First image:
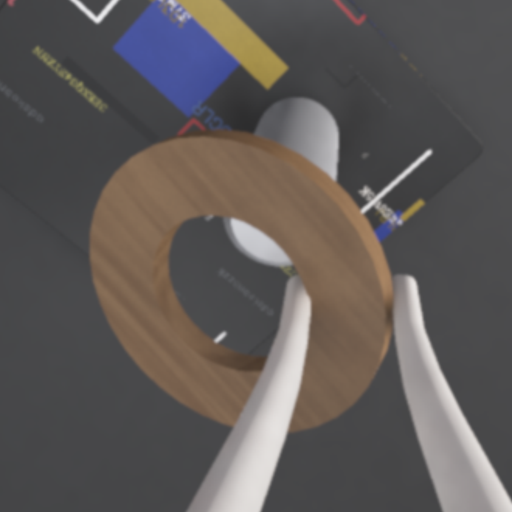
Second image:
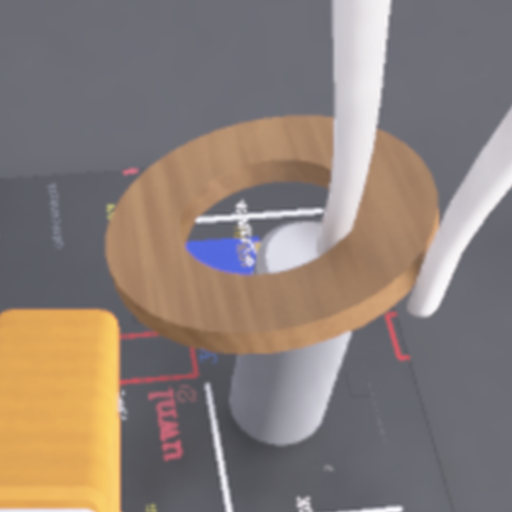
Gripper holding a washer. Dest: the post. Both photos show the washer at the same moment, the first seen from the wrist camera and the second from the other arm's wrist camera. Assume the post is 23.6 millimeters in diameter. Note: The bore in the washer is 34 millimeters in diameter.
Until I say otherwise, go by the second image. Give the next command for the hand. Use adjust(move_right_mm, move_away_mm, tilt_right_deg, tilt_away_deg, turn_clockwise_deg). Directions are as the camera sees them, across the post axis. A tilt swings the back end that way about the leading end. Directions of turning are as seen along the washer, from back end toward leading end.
adjust(9.4, 5.5, 17, -9, 0)
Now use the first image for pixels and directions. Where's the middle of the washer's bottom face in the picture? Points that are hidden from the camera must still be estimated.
[241, 283]
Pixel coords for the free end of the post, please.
[277, 220]
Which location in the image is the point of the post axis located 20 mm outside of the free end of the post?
[266, 265]
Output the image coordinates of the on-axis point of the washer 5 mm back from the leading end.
[229, 295]
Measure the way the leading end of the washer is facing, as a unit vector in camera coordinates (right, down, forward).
[0.33, -0.37, 0.87]
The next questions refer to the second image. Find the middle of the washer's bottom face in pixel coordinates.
[270, 235]
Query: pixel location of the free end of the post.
[313, 259]
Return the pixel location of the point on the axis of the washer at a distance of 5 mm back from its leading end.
[266, 216]
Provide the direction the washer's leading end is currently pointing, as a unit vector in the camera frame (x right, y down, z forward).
[0.22, 0.71, 0.67]
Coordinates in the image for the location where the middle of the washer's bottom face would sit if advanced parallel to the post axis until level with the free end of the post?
[263, 270]
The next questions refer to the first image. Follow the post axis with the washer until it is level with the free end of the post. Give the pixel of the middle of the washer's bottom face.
[249, 257]
